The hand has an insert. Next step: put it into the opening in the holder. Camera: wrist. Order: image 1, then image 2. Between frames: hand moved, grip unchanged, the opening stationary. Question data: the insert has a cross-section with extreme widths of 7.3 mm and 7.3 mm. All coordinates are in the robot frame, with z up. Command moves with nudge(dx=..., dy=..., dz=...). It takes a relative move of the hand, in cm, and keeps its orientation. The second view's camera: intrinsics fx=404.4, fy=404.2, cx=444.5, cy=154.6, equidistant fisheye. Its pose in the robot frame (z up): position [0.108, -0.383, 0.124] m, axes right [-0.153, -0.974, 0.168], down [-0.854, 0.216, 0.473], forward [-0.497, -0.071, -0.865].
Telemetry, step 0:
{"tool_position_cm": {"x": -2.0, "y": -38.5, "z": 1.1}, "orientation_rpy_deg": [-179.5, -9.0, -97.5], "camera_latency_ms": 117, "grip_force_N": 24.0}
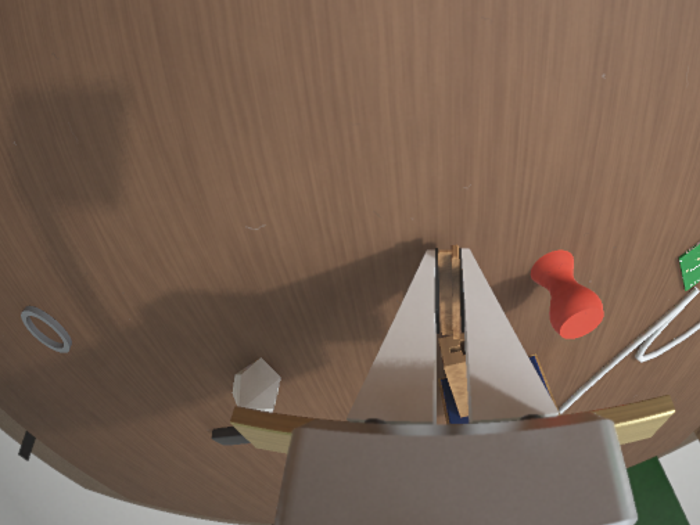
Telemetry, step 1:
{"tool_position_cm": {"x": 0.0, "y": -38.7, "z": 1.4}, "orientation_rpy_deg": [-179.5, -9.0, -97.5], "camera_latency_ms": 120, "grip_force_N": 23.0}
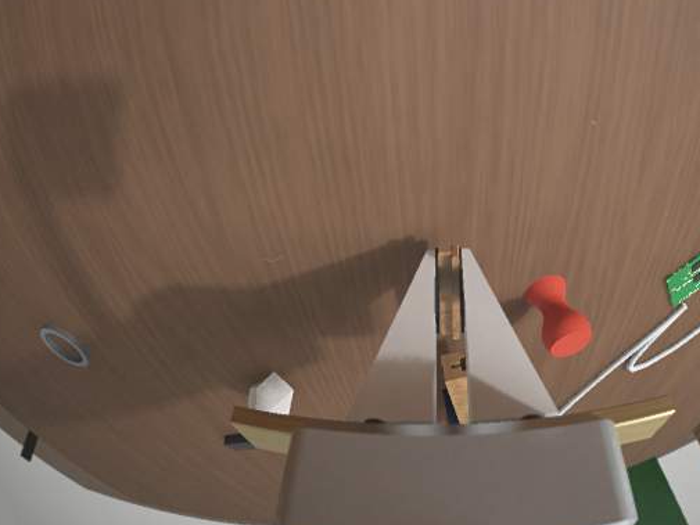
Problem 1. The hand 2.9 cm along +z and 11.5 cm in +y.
nudge(dx=0.0, dy=11.5, dz=2.9)
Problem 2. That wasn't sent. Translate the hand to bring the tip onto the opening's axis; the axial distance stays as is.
nudge(dx=0.0, dy=0.0, dz=0.2)
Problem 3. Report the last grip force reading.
23.0 N
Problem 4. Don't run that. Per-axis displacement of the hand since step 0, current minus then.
{"x": 2.0, "y": -0.2, "z": 0.3}
